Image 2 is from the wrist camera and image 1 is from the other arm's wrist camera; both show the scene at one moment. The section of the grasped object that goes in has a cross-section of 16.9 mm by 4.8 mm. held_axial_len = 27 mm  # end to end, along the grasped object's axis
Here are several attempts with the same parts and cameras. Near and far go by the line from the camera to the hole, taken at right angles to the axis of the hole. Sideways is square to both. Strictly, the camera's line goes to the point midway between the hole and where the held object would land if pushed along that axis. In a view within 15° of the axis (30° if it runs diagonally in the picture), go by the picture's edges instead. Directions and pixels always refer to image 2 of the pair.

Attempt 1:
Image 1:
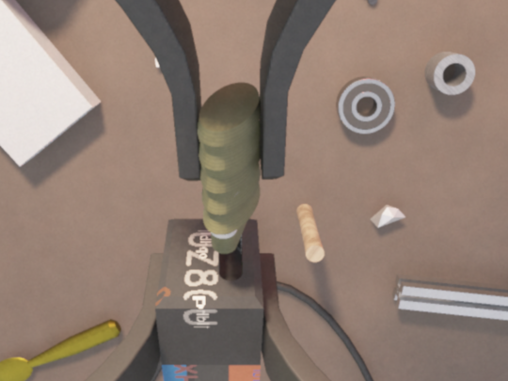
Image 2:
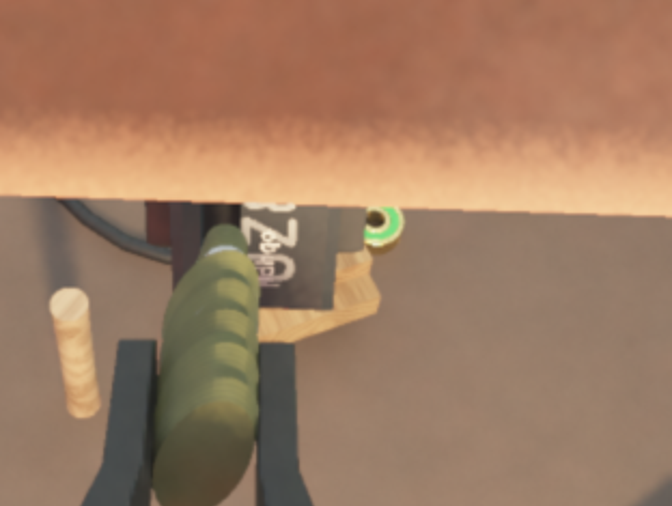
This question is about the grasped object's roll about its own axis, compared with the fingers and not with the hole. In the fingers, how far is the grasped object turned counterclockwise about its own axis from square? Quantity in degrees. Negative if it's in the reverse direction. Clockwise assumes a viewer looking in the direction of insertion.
-16.7
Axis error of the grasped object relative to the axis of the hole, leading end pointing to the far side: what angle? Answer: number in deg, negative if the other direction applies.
0.4
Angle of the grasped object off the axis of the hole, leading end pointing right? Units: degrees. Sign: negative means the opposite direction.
-1.3
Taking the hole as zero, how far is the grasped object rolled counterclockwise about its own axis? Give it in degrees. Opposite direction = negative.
-16.7
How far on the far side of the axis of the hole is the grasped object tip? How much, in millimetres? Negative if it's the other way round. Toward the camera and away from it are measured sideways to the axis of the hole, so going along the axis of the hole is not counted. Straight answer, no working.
-5
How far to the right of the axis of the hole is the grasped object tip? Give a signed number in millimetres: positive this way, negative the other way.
-1
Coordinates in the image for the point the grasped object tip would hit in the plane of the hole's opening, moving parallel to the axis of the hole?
(216, 211)

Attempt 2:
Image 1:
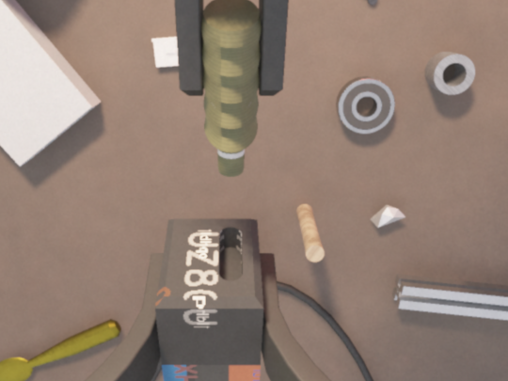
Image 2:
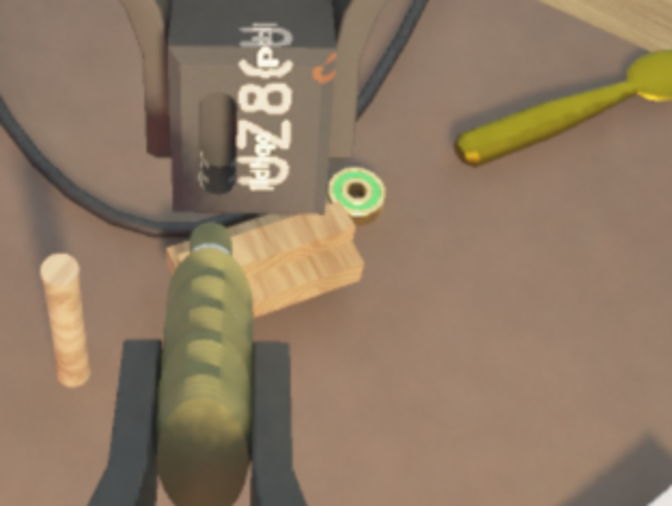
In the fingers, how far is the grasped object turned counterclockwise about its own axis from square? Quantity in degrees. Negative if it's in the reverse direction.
0.0
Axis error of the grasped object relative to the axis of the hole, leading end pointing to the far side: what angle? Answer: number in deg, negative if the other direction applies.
0.0
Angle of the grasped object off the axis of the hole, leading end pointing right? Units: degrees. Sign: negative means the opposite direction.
0.0
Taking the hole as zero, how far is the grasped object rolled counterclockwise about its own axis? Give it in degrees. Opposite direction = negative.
0.0
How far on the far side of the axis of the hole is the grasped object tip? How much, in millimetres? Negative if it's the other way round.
0
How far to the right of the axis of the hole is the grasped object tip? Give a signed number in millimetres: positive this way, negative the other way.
0
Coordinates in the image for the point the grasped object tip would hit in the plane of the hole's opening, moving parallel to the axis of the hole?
(218, 144)

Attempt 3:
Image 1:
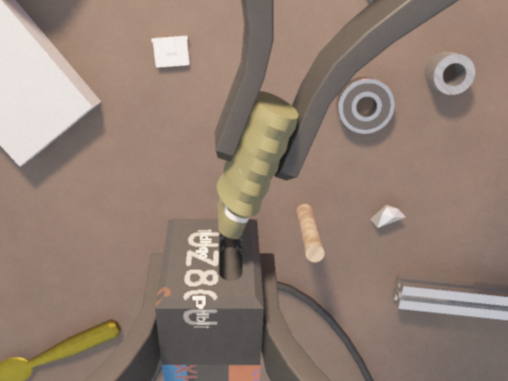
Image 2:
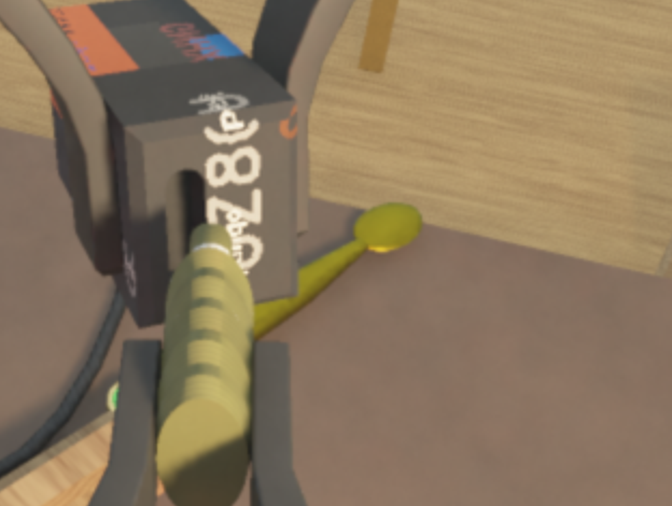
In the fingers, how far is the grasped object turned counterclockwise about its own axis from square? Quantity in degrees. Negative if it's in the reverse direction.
0.0
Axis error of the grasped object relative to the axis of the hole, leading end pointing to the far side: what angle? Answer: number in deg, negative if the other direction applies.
-2.0
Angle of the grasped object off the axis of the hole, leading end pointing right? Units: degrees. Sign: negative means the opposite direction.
24.0
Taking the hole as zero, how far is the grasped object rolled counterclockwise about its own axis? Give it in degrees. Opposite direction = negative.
0.0
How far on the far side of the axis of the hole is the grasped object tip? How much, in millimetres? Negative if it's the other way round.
2
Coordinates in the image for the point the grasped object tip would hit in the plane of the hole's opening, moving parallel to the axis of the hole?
(192, 246)
